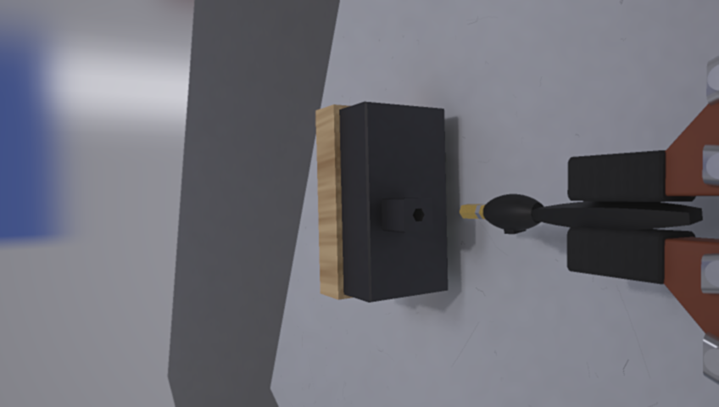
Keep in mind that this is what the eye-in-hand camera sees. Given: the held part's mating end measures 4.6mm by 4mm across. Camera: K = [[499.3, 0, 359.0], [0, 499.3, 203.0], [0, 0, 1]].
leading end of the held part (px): [464, 211]
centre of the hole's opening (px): [418, 214]
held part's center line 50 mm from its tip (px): [625, 214]
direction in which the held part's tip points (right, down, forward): [-0.51, 0.00, 0.86]
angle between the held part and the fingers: 1.7°
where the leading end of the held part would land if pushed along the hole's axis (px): [419, 210]
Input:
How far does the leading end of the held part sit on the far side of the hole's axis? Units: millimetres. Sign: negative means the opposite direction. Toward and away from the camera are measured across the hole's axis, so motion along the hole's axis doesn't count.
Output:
0.4
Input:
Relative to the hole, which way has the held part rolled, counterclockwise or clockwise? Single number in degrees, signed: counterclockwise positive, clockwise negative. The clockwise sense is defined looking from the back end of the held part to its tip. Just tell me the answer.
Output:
8.2
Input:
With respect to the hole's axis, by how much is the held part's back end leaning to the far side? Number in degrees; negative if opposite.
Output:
-0.2
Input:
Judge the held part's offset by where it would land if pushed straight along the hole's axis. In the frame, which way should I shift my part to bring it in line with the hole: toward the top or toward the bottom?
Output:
bottom
